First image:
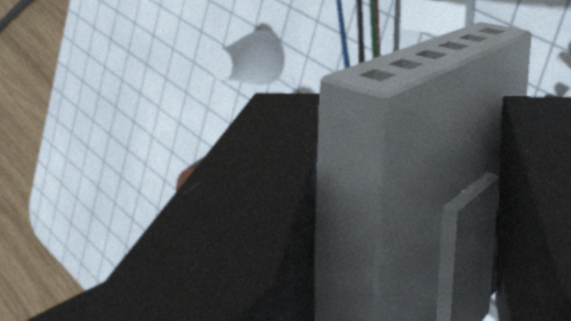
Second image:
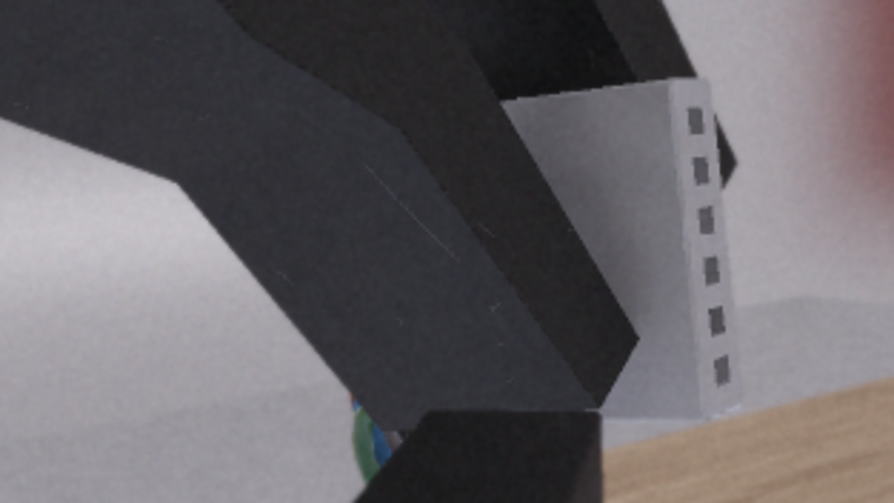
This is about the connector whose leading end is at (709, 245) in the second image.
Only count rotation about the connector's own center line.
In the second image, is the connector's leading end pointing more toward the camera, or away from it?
toward
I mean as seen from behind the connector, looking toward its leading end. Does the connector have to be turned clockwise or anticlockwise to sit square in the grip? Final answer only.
clockwise
